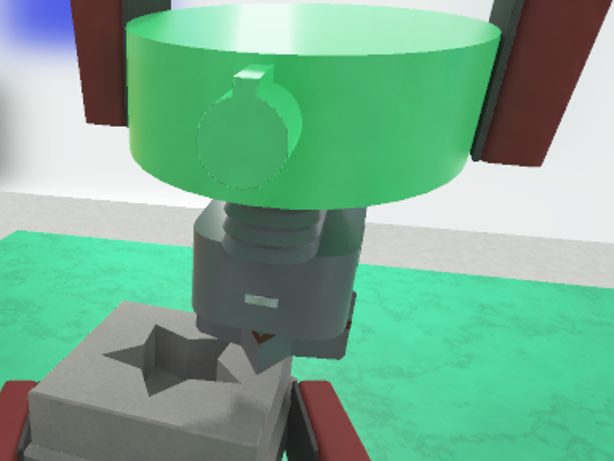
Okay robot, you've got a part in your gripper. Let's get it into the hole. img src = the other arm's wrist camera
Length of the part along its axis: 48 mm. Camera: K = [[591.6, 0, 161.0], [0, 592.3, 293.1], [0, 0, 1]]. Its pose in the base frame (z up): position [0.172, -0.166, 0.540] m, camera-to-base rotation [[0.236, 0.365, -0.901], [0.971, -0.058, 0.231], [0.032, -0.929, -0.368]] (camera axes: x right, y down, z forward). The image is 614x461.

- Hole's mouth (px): (176, 357)
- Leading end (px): (271, 333)
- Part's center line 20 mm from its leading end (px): (284, 224)
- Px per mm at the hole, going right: 5.6
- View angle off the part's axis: 56°
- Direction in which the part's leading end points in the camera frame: [0.00, 0.86, 0.51]
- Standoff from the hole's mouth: 7 mm
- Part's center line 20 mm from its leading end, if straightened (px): (284, 218)
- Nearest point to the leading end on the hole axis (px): (177, 321)
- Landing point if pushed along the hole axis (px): (267, 370)
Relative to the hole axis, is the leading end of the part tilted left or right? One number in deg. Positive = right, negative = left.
0
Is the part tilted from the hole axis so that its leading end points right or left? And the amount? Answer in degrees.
0°
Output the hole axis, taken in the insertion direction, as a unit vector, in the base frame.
[-0.04, 0.02, -1.00]
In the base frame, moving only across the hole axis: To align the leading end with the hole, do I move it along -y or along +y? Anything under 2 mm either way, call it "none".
-y
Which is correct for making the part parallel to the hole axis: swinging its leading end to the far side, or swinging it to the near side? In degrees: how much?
Near side, 7°
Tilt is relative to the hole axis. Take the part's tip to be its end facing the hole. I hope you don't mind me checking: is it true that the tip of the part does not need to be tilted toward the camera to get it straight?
No
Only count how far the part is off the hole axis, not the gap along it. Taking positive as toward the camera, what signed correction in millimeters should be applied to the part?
-2 mm
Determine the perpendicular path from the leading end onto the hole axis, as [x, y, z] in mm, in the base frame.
[-7.5, -14.5, 0.0]
